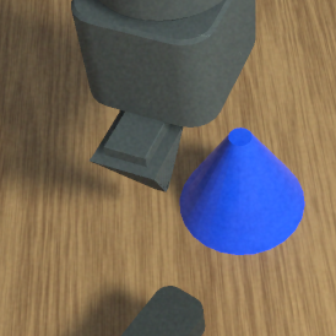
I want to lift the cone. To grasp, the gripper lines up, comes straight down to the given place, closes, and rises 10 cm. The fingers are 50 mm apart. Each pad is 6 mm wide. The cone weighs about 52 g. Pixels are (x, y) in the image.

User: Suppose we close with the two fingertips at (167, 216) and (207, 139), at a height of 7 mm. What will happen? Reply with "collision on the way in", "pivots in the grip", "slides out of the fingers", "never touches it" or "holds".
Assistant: slides out of the fingers
